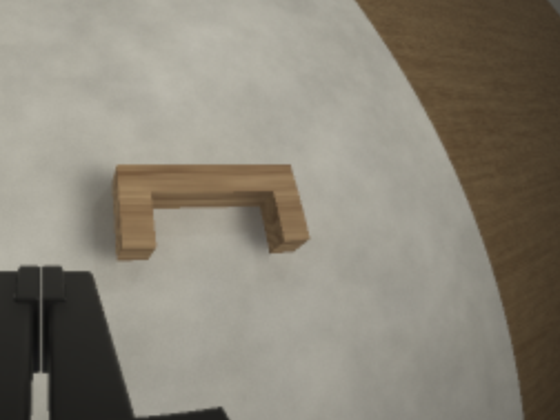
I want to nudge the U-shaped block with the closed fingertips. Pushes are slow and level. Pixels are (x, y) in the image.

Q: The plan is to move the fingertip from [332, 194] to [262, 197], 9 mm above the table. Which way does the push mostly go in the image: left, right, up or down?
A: left

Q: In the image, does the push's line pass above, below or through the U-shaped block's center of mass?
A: Through it

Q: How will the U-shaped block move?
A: It slides along with almost no turn.
